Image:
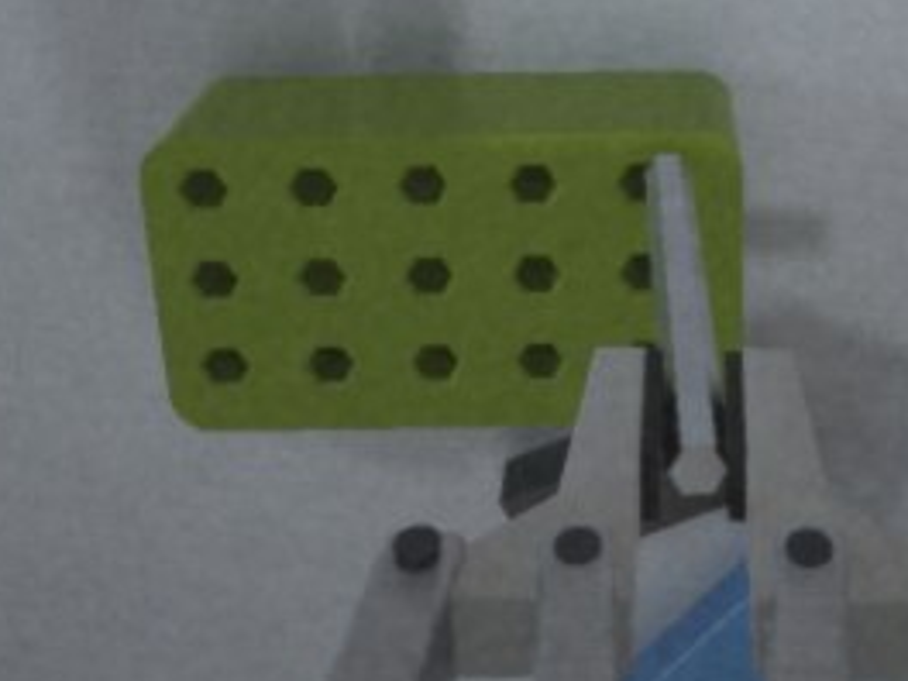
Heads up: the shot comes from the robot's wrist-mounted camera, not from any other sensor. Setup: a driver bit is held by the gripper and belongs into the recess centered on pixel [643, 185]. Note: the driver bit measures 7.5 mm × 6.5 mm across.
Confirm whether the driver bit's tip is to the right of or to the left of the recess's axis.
Right
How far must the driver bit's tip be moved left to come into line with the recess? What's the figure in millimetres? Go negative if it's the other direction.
+4.1
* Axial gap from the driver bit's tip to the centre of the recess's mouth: 7.5 mm
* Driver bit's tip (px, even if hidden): [667, 172]
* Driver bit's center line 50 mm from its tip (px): [684, 334]
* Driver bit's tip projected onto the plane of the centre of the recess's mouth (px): [666, 152]
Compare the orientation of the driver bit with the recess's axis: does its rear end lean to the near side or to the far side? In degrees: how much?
Near side, 2 degrees
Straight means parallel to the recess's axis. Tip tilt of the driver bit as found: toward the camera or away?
As found, the tip is tilted 2° away from the camera.
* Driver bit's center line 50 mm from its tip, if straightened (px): [671, 343]
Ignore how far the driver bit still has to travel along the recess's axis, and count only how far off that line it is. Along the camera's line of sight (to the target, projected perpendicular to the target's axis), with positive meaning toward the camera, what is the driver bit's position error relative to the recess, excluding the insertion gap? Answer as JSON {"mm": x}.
{"mm": 6.1}
